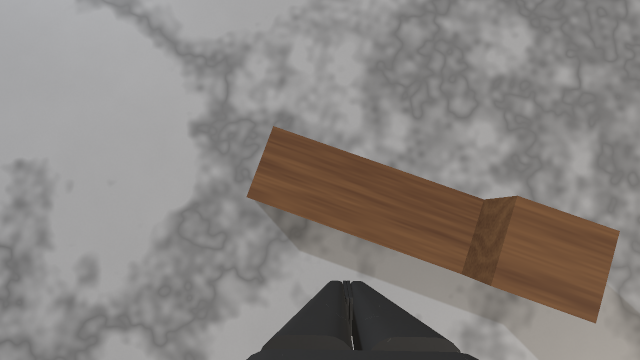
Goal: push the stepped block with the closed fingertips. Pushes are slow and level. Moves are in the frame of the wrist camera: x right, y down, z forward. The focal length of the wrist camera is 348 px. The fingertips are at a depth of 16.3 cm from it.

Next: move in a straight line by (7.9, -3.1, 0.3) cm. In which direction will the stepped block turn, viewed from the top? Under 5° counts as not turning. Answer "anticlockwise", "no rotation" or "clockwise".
anticlockwise

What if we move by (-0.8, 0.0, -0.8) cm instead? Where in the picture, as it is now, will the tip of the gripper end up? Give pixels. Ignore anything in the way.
(329, 303)

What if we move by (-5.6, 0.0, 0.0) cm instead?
(225, 297)
